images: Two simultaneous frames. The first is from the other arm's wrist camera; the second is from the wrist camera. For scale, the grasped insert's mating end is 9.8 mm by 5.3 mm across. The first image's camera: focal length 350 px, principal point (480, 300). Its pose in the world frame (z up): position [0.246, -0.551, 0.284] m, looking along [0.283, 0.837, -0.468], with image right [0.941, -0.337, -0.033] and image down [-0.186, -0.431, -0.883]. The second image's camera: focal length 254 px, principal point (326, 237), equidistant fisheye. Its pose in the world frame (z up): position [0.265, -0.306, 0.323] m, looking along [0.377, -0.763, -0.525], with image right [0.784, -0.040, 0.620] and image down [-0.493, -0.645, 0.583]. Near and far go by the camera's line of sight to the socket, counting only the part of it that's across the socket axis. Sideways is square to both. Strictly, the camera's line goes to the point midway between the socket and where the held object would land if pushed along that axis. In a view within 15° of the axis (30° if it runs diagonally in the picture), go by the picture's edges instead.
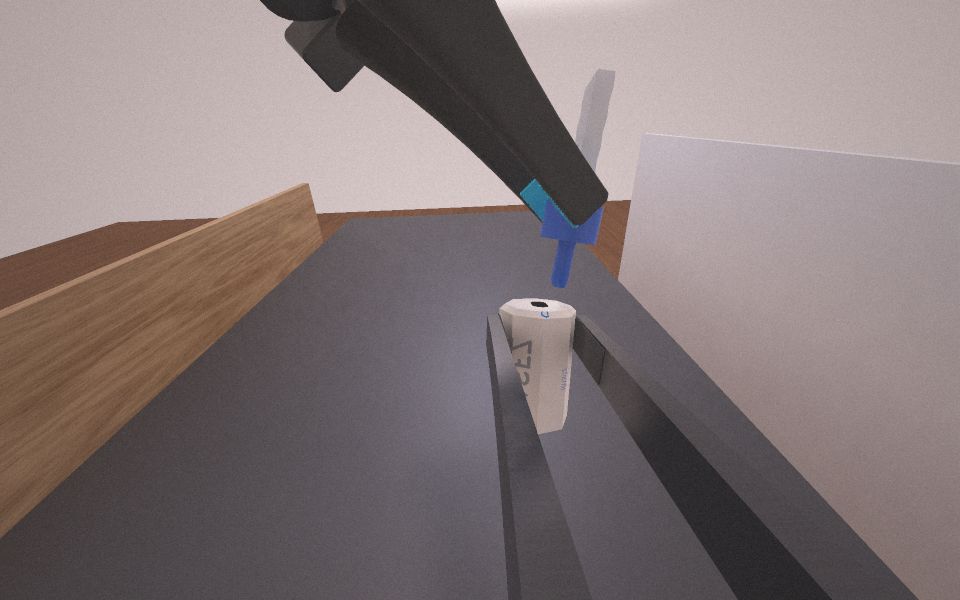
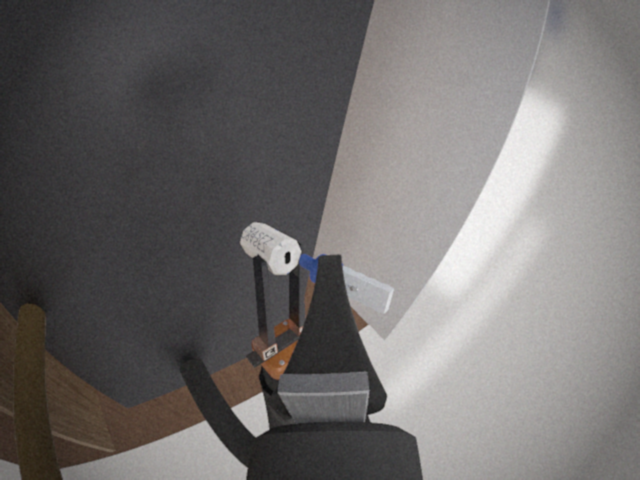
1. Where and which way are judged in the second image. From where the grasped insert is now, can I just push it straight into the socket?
Not yet. Tilt the grasped insert's tail end 3 deg toward the bottom of the picture and 6 deg toward the viewer, pivoting on its tip. Turn it 3 deg anticlockwise, as seen from its tail end. Shift the grasped insert 4.0 mm toward the bottom of the picture and 5.0 mm toward the viewer. Then guide it straight in.
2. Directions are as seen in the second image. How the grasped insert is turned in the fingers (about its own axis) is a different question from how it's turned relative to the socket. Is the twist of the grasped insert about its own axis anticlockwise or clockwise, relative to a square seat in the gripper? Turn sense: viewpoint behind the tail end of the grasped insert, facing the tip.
Clockwise
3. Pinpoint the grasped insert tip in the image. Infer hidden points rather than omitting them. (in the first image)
(558, 285)
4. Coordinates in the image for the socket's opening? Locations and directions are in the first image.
(539, 304)
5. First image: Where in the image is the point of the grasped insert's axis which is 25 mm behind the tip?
(571, 217)
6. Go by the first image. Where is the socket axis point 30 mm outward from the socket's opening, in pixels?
(544, 222)
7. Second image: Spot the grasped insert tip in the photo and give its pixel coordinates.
(301, 259)
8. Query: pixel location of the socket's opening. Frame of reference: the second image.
(287, 257)
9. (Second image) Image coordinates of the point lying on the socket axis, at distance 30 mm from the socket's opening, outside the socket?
(316, 275)
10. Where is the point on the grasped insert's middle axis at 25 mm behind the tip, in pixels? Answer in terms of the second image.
(329, 273)
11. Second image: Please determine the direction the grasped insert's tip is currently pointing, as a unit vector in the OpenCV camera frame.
[-0.78, -0.31, 0.54]
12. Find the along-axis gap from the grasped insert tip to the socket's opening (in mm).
7.2
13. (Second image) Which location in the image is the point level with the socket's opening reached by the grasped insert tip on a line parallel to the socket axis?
(294, 255)
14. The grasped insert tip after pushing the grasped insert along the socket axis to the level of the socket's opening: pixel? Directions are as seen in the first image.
(556, 305)
